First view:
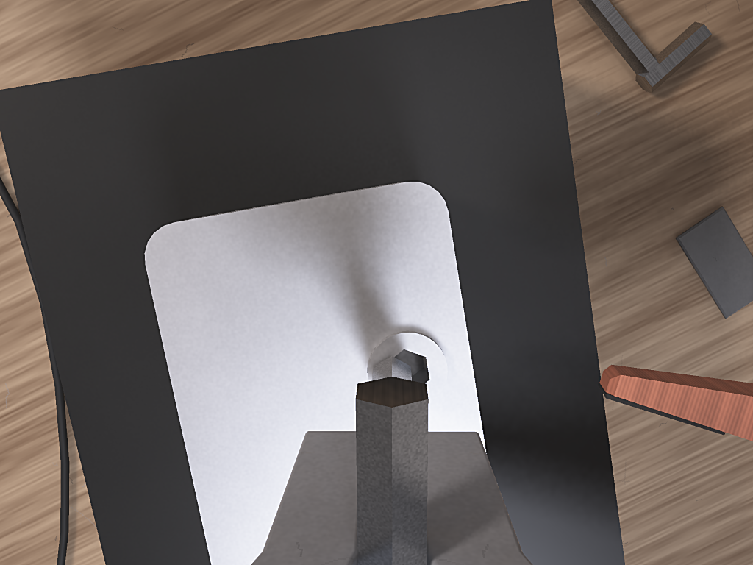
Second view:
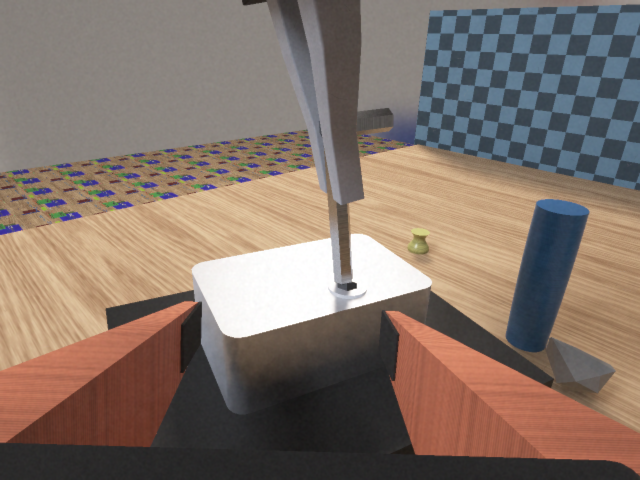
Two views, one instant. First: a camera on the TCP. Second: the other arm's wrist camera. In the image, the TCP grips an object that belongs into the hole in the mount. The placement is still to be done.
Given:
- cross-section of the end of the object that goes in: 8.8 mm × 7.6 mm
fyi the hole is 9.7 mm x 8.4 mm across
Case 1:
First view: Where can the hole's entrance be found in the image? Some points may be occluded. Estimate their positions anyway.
(407, 371)

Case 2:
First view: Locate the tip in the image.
(392, 375)

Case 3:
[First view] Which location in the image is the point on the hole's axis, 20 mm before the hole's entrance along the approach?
(417, 401)

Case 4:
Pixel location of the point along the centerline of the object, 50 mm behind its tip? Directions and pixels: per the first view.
(392, 507)

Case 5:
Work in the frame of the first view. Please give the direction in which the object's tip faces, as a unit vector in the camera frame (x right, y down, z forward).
[0.02, -0.23, 0.97]

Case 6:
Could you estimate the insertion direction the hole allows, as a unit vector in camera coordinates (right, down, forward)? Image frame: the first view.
[-0.04, -0.13, 0.99]

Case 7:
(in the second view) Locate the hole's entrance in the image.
(347, 285)

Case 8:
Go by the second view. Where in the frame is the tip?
(343, 280)

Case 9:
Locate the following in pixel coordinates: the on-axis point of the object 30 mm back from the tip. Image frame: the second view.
(339, 214)

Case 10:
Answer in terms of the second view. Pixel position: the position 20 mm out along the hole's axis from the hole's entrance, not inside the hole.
(350, 242)

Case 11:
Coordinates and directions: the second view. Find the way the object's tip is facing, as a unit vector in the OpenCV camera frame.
[0.08, 0.92, 0.38]

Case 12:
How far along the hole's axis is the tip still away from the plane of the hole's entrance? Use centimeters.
0.1 cm

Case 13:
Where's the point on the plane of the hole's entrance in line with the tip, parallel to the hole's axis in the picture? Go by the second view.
(343, 281)

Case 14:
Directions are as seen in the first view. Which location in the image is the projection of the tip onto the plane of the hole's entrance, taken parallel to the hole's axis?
(391, 374)

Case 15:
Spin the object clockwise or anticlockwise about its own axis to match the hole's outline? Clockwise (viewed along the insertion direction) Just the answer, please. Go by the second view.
Anticlockwise

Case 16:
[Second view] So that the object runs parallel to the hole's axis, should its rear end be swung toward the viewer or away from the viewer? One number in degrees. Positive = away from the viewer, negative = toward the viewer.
-1

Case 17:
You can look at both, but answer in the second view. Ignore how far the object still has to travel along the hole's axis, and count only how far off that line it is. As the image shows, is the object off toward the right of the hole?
No

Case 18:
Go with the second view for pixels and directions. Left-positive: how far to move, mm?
-2 mm

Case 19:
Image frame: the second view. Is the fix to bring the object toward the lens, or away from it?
Toward the lens, 3 mm.

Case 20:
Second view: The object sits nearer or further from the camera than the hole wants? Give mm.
Further, 3 mm.
